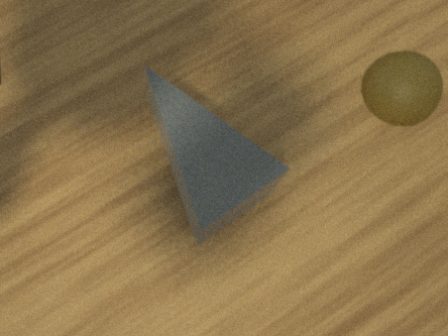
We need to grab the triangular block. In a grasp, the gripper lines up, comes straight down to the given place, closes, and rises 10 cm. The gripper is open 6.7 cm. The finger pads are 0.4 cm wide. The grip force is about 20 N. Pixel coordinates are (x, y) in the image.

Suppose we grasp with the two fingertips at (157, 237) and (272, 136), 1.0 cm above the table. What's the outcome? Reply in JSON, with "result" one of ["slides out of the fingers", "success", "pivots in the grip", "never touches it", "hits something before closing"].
{"result": "success"}
